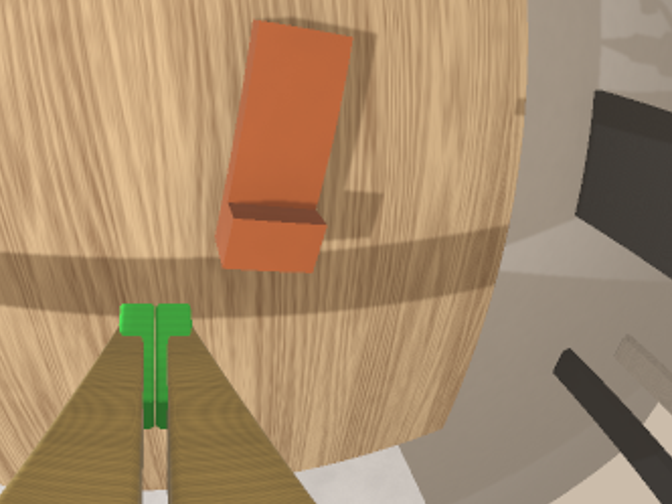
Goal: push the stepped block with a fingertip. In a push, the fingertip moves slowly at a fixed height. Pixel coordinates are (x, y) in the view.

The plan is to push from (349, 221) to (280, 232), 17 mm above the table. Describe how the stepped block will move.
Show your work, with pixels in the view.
In the view, it goes mostly left.
The center of mass is at (280, 166).
The push's line passes below the center of mass.
Pushing left, below the center of mass, turns it clockwise.
Answer: It slides, and turns clockwise by about 20° (seen from above).
